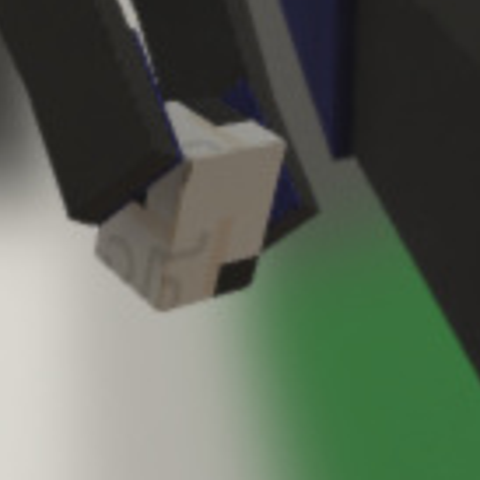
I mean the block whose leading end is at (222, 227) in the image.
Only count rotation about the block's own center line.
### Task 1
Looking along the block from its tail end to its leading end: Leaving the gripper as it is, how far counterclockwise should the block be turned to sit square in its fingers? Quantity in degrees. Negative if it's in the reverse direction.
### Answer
23.5
